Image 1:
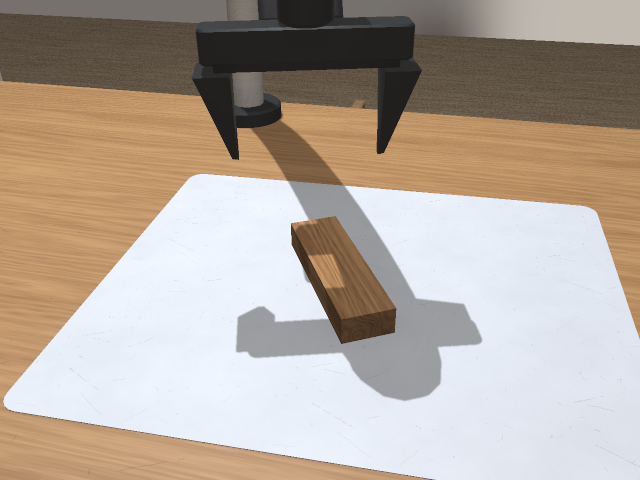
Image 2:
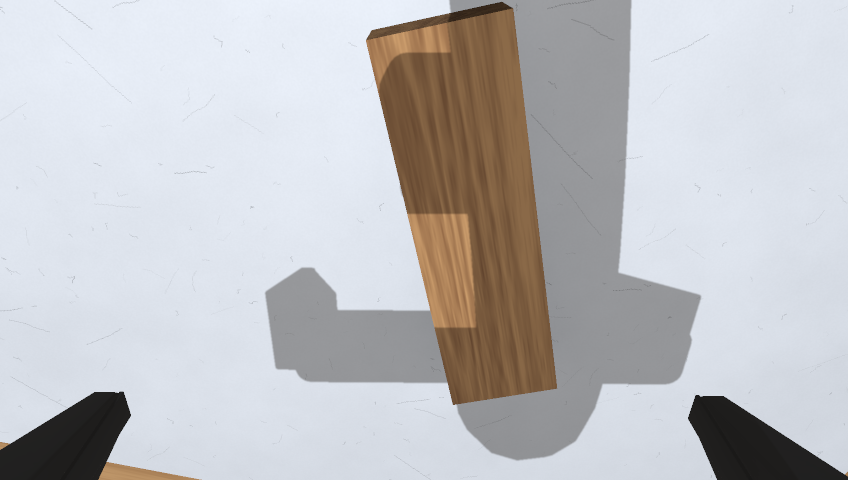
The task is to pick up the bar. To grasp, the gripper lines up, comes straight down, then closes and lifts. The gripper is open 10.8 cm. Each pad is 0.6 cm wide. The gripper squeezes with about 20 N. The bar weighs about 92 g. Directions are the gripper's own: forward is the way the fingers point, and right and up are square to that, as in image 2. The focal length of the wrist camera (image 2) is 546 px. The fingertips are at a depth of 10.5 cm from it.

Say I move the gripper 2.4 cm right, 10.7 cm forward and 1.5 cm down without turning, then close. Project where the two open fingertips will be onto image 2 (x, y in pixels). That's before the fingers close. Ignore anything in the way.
(334, 226) and (618, 229)

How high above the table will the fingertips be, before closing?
0.8 cm

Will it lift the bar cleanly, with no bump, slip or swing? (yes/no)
yes

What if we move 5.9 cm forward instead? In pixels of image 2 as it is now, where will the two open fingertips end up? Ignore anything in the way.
(224, 252) and (601, 256)

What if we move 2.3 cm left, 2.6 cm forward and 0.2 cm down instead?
(82, 326) and (543, 330)

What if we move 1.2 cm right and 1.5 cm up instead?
(178, 342) and (778, 347)

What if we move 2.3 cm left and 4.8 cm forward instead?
(125, 270) and (527, 274)

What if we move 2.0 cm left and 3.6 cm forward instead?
(116, 296) and (550, 300)

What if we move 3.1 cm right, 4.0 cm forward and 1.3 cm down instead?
(325, 329) and (727, 333)
